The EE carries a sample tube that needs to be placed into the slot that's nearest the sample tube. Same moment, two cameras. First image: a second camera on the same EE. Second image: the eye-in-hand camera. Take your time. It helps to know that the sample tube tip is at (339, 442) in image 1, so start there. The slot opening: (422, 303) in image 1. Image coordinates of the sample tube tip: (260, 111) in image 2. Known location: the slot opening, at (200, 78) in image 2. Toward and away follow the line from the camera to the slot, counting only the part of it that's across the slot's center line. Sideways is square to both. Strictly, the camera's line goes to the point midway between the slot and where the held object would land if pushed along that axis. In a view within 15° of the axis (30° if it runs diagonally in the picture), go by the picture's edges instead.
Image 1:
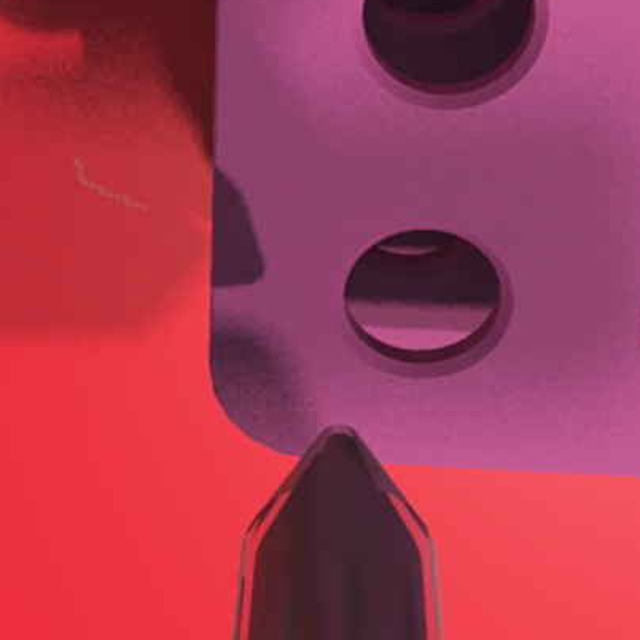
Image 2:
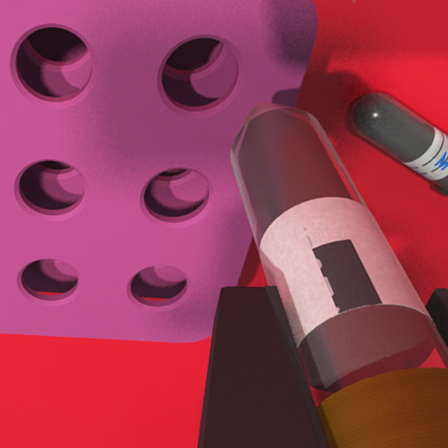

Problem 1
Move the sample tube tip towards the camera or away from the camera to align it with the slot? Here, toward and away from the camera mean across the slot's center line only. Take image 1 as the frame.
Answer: towards

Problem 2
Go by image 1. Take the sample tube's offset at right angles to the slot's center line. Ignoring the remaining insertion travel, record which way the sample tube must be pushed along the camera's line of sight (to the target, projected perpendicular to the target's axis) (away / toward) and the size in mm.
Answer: Toward, 2 mm

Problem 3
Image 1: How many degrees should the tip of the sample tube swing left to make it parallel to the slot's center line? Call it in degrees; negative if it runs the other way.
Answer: 1

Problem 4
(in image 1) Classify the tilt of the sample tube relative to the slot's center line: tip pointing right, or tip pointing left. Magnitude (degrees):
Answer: right, 1°
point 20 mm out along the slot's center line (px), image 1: (436, 428)
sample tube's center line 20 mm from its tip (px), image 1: (337, 613)
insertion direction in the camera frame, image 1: [0.02, -0.37, 0.93]
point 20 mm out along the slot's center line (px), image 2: (212, 122)
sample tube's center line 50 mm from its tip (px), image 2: (337, 291)
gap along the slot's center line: 19 mm
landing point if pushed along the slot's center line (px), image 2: (242, 69)
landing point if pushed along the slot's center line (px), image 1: (338, 321)

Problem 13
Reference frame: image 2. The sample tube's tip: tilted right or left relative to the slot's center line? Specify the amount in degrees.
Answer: 0°
